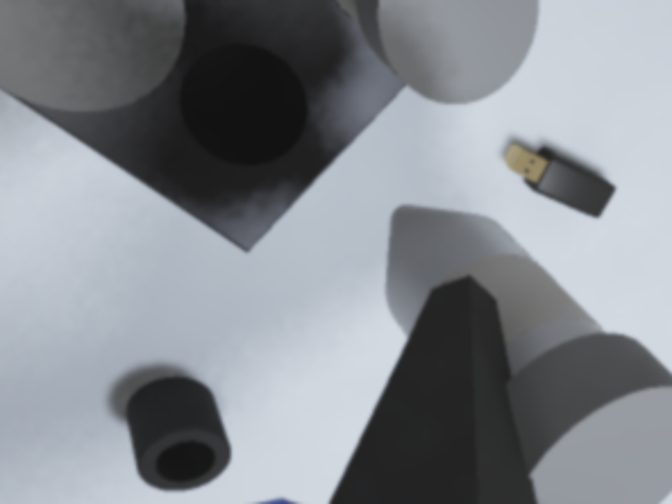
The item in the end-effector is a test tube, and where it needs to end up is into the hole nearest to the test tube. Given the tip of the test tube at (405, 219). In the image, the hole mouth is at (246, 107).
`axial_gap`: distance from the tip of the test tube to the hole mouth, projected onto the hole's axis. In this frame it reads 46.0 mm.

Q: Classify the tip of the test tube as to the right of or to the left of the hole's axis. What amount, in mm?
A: Right, 19 mm
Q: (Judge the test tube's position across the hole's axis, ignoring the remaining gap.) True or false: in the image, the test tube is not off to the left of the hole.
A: True
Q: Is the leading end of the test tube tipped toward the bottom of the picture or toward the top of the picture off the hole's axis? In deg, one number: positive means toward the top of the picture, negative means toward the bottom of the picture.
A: 1
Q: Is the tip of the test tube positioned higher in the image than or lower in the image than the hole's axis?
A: Lower
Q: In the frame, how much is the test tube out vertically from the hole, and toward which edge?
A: 10 mm, toward the bottom edge
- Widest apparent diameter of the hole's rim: 131 px
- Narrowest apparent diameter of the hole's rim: 118 px
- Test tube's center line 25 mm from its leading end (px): (456, 281)
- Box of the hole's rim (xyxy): [179, 43, 307, 165]
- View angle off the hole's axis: 22°
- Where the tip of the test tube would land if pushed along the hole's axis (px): (336, 133)
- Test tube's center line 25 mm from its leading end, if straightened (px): (454, 280)
